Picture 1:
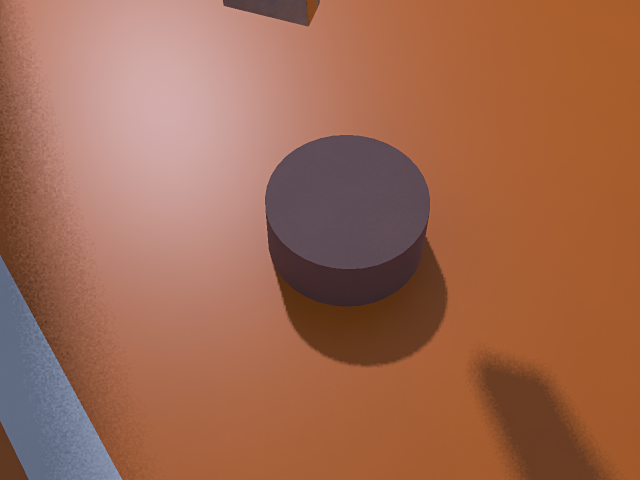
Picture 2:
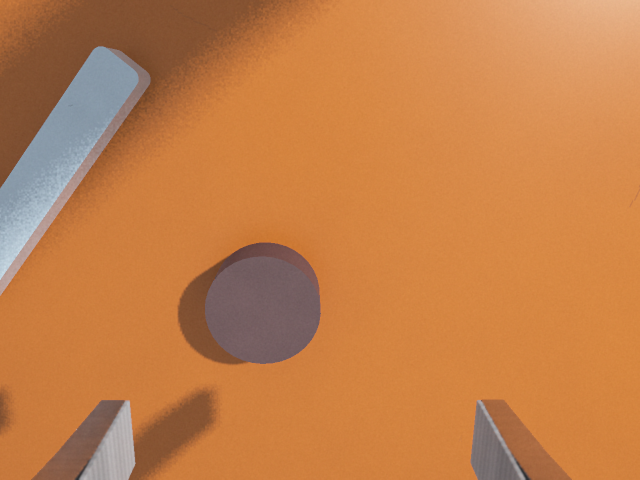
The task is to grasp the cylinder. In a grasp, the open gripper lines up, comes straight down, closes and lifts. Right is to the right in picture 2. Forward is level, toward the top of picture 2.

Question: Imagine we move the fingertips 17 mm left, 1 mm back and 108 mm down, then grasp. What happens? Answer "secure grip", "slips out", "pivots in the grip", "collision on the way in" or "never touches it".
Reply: secure grip

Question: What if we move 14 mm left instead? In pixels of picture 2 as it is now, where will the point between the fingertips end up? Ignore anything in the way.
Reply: (248, 432)

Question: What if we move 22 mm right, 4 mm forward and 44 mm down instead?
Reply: (374, 336)

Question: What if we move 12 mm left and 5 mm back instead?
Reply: (254, 449)

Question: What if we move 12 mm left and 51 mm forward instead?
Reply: (247, 224)

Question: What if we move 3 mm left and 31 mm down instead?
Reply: (294, 368)

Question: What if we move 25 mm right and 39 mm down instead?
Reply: (386, 354)
